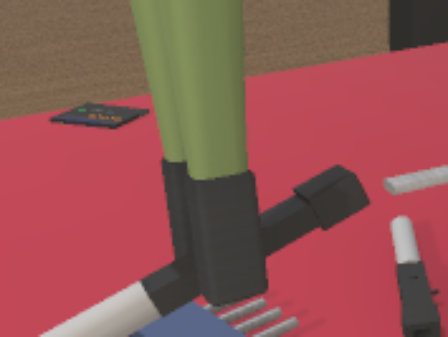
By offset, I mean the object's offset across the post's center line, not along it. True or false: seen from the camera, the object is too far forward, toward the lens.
False
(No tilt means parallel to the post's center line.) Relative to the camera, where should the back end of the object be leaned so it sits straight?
Toward the camera
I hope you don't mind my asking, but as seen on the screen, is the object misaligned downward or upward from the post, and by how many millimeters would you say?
Upward, 2.1 mm
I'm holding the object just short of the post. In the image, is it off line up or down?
up
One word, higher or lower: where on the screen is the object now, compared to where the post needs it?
higher
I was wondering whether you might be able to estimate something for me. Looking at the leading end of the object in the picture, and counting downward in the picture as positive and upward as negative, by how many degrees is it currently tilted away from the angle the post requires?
-18°
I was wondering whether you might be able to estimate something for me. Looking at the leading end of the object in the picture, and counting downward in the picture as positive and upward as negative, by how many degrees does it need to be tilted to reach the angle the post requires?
+18°
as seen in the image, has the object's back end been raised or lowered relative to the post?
it's been lowered.
